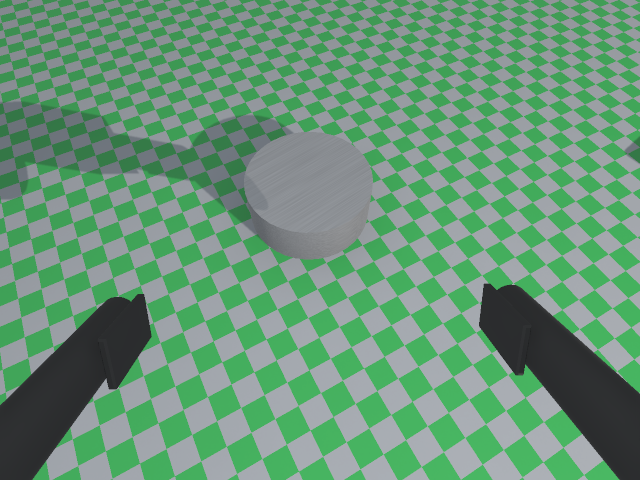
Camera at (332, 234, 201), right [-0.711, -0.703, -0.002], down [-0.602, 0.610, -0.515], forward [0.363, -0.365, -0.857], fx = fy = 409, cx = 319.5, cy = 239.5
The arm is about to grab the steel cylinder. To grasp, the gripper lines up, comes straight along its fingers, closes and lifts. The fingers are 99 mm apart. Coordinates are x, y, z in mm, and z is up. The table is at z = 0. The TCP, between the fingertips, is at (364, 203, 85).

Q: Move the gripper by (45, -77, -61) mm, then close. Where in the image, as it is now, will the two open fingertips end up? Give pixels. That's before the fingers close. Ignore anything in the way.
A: (266, 201) and (451, 196)

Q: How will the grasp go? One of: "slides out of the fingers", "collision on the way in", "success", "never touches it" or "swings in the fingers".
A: collision on the way in
